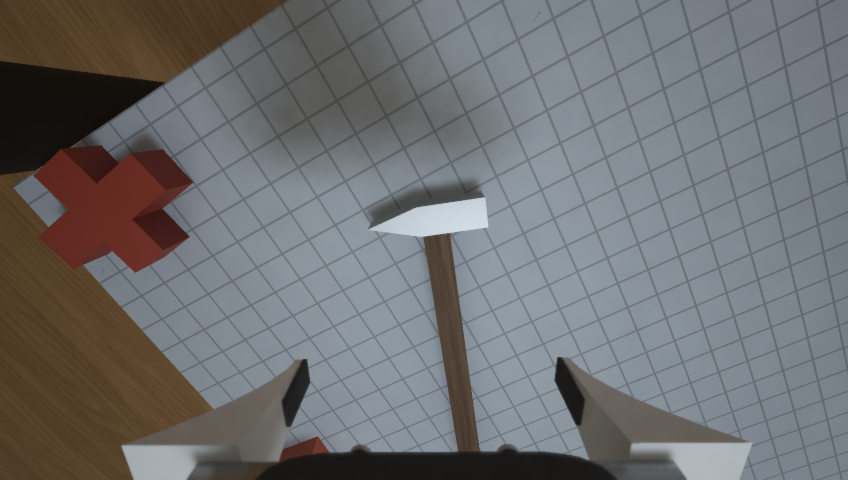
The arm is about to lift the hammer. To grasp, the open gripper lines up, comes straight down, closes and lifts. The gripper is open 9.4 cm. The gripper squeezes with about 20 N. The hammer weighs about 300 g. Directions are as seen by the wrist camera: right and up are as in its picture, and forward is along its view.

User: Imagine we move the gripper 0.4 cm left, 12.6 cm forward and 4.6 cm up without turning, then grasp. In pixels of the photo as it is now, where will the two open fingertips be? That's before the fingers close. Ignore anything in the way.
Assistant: [358, 245] and [487, 243]

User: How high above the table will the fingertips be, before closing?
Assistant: 2.1 cm

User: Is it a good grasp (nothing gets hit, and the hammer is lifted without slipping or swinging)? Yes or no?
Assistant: No

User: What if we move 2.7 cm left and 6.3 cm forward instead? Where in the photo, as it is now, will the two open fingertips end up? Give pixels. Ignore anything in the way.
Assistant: [296, 329] and [466, 328]

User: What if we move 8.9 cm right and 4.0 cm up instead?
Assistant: [540, 266] and [788, 263]

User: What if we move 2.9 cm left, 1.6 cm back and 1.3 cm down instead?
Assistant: [208, 425] and [486, 424]

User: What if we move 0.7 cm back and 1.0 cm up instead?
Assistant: [302, 349] and [562, 347]
